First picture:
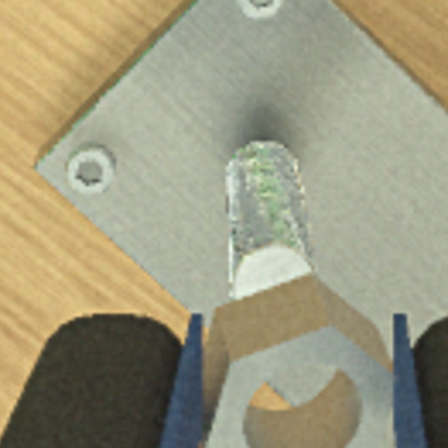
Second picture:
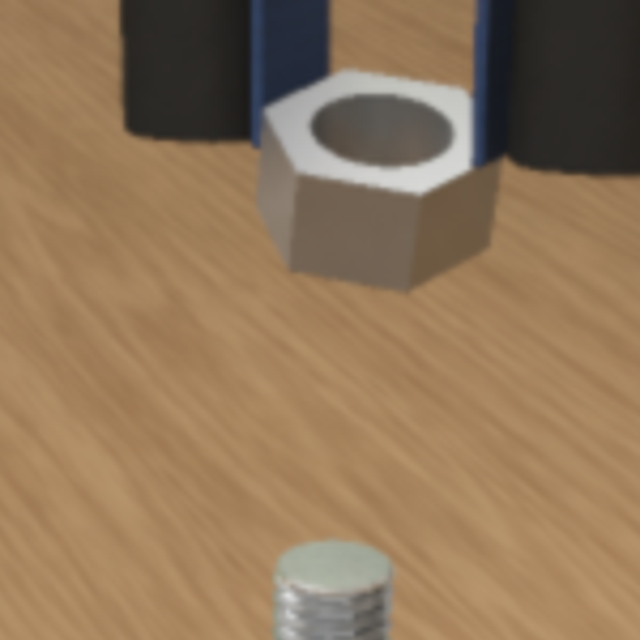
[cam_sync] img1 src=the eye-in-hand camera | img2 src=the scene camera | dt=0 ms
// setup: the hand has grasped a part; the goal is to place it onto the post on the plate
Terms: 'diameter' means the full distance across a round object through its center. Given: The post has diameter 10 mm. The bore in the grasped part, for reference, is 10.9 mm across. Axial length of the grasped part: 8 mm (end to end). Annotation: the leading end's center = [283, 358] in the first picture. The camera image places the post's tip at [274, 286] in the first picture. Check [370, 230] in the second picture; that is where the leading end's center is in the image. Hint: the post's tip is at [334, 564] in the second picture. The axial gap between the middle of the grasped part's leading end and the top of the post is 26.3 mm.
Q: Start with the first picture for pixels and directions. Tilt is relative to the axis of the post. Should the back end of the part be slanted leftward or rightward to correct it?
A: It should be slanted leftward.
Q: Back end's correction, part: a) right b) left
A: b
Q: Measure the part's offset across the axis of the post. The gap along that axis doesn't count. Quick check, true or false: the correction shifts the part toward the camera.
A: False
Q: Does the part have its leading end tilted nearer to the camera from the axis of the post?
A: yes
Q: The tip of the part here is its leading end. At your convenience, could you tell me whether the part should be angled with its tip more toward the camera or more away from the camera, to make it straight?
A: Away
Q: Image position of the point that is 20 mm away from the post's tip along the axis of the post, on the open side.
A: [283, 372]
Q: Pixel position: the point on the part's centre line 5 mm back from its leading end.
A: [294, 392]
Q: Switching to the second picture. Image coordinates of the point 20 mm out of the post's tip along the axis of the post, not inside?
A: [343, 327]
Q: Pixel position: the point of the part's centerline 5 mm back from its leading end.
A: [377, 172]
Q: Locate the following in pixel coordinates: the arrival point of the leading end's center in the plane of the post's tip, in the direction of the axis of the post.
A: [357, 543]
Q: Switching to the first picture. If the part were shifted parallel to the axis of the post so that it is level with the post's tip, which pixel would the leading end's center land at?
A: [272, 247]
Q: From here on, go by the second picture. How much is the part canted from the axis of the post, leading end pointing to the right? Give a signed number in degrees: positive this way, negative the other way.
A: -4
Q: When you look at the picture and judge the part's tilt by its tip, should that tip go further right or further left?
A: The tip should go further right.
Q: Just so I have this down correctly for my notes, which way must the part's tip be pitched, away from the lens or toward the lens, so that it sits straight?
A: Toward
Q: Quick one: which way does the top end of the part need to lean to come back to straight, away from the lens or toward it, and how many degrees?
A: Away from the lens, 13°
